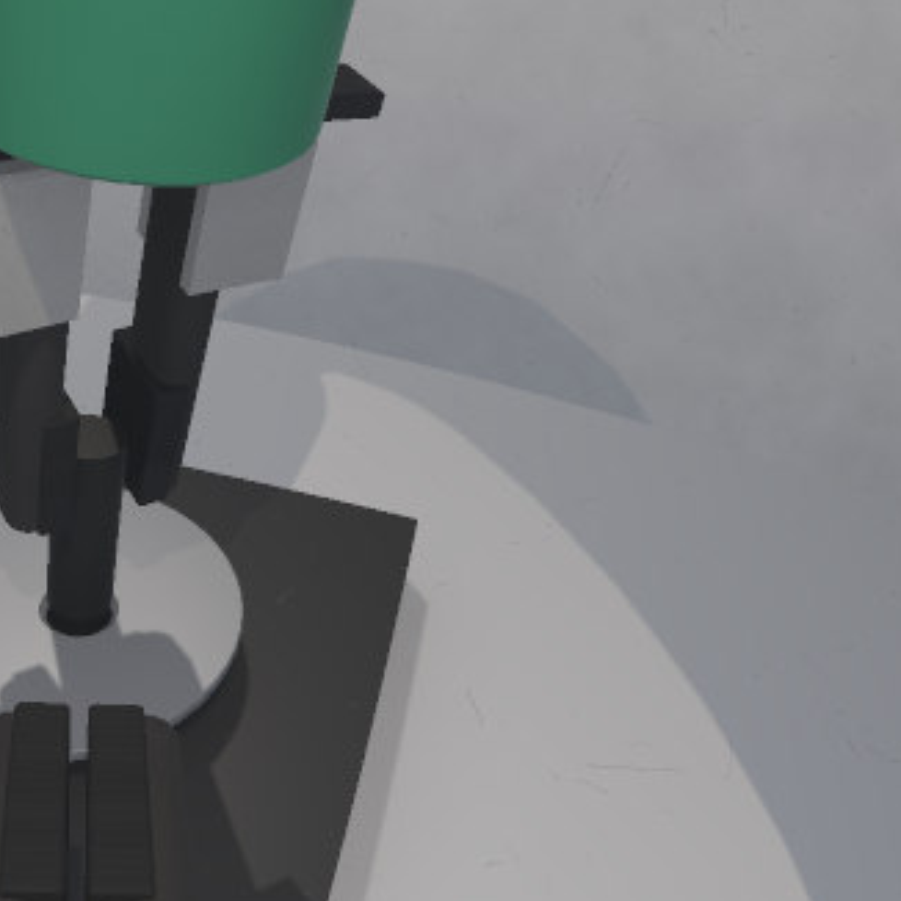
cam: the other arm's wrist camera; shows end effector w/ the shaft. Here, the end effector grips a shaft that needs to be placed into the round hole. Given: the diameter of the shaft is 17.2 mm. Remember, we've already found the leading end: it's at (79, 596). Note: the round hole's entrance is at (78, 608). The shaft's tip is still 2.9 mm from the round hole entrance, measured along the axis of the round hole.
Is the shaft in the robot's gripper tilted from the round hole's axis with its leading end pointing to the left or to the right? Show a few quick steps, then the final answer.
Leading end at (79, 596)
50 mm back along its center line: (89, 441)
If it were straight, that would be at (74, 437)
The difference has a component of 15.2 px to the right
At about 4.37 px/mm, that's 15.2 / 4.37 = 3.5 mm
Its rear end leans asin(3.5 / 50) = 4° that way, so its leading end points to the left
=> Left
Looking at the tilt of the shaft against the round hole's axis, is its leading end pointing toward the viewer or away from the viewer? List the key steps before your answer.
If it were straight, the shaft would be seen about 47° from end-on
It's seen about 45° from end-on
Its rear end leans 47 - 45 = 2° toward the viewer, so its leading end points away from the viewer
=> Away
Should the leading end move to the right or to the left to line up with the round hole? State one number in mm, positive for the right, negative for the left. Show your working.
Leading end at (79, 596), round hole at (78, 608)
Gap along the axis ≈ 2.9 mm
Pushed straight in, it lands at (79, 604)
Its miss has a component of 1.0 px to the right
Scale that way ≈ 3.81 px/mm
Offset = 1.0 / 3.81 = 0.3 mm
=> -0.3
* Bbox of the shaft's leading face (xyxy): [46, 573, 112, 620]
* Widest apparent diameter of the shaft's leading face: 66 px
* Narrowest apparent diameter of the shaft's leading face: 46 px
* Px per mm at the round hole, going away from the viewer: 2.6
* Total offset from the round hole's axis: 1.5 mm
